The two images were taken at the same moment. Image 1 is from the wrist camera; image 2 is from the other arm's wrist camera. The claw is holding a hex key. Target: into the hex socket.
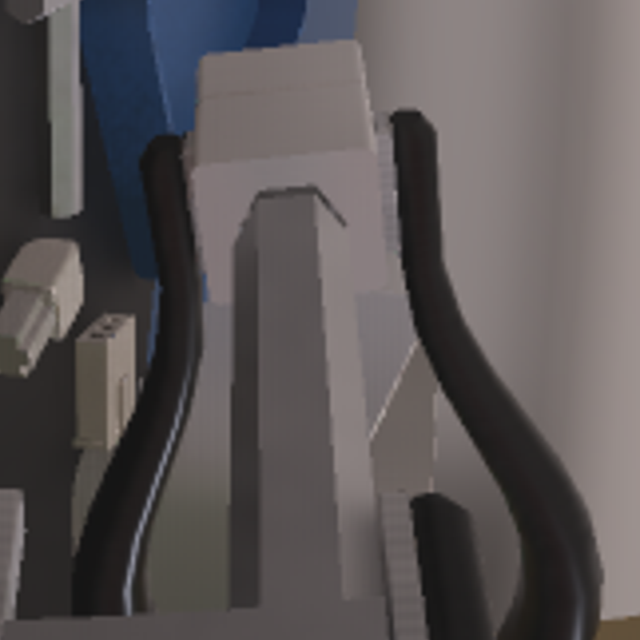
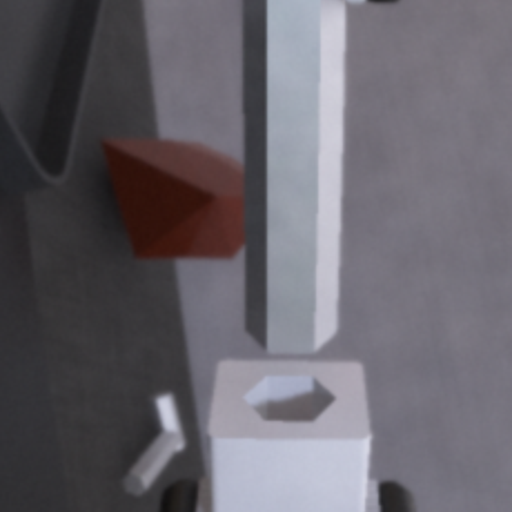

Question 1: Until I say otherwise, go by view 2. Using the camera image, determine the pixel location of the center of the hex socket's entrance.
[289, 397]

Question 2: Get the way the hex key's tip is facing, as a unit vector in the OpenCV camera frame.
[0.00, 0.97, 0.25]

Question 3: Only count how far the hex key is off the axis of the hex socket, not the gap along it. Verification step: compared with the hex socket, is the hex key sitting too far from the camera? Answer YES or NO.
YES

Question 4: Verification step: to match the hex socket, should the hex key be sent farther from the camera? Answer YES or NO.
NO

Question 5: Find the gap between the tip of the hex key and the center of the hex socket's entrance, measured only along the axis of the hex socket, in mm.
6.0

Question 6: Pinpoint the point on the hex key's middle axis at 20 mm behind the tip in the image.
[292, 164]

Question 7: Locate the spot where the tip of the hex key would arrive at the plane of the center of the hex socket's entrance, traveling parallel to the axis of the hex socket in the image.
[290, 382]

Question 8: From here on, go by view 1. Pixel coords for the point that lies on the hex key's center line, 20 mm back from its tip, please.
[296, 372]

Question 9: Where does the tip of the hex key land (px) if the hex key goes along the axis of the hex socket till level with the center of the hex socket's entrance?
[288, 199]

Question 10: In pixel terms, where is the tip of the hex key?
[290, 235]

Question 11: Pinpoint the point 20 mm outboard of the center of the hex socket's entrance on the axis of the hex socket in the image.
[297, 358]

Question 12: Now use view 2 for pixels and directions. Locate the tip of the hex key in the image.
[290, 336]

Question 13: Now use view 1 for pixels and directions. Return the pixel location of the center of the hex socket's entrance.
[291, 229]

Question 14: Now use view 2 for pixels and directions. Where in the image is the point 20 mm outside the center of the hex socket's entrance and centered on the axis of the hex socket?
[291, 231]

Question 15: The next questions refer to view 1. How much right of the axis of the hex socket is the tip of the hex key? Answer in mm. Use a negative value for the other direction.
-0.1
